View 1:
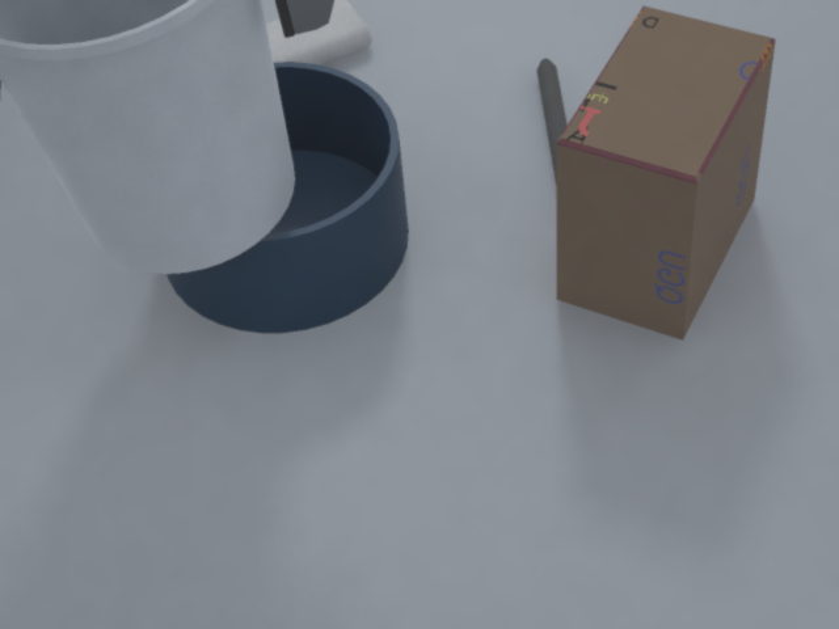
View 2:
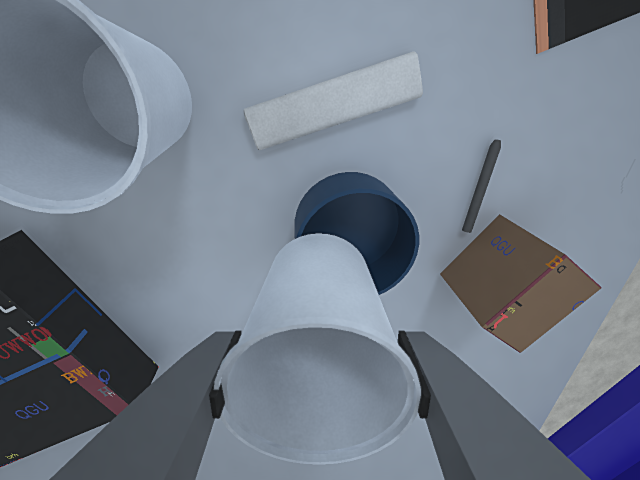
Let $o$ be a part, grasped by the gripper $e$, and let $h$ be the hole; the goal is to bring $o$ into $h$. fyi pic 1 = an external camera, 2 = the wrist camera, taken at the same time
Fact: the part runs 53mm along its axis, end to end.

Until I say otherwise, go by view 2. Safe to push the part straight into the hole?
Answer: No. Swing the part's rear end 4.9° to the right, pivoting on its leading end. Move the part 16.6 mm to the right and 6.5 mm nearer to the camera. Then slide it straight in.
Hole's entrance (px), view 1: (268, 146)
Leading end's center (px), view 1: (190, 193)
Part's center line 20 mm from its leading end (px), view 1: (158, 108)
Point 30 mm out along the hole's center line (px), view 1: (242, 11)
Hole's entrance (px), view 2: (357, 249)
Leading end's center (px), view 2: (319, 277)
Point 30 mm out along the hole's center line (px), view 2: (377, 297)
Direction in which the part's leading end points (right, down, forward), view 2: [0.01, -0.44, 0.90]
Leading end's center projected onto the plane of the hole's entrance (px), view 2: (319, 274)
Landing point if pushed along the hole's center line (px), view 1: (192, 200)
